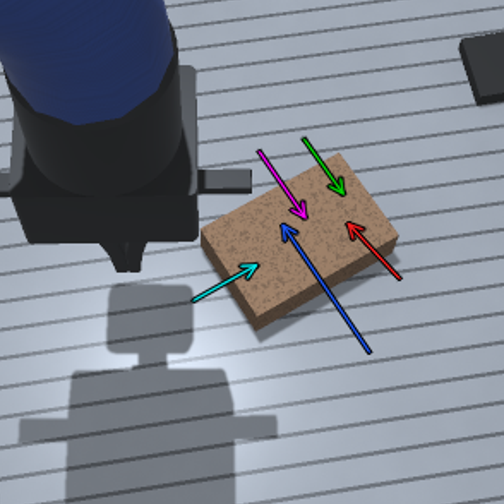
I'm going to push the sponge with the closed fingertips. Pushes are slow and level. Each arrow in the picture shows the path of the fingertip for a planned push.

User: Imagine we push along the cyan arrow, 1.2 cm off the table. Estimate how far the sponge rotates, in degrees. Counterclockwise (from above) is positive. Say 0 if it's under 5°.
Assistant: 0
